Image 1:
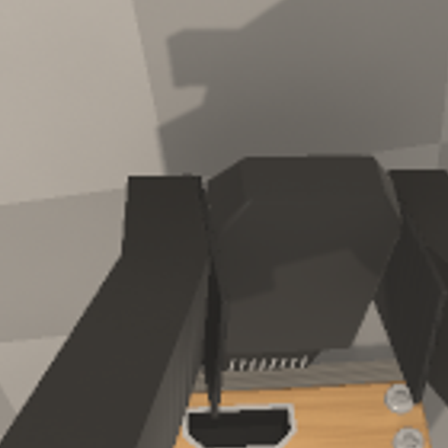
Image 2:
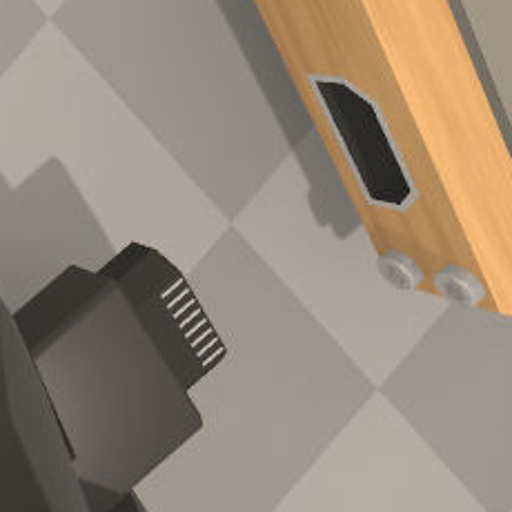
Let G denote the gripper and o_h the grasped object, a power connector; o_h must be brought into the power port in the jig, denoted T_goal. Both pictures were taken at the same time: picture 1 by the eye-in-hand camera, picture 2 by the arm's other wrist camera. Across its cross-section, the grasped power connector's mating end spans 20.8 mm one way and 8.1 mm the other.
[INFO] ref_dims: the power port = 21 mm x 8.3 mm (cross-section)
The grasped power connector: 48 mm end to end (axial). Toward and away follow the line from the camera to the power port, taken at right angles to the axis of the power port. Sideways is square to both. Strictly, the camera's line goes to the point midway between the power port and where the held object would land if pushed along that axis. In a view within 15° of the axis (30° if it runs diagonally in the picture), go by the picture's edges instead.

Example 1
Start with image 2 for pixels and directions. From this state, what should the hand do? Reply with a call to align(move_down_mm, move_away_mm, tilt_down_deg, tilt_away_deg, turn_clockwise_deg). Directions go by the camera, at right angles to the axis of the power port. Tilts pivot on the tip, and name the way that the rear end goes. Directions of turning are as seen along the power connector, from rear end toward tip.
align(-0.1, -0.1, 0, 0, 0)
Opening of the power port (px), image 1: (239, 428)
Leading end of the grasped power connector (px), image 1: (263, 349)
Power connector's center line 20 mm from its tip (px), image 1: (281, 288)
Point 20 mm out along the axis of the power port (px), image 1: (253, 383)
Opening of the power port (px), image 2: (367, 145)
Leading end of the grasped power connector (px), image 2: (185, 304)
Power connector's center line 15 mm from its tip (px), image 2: (102, 376)
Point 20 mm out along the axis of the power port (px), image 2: (257, 241)
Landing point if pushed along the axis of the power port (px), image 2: (367, 145)
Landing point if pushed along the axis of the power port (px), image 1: (239, 428)
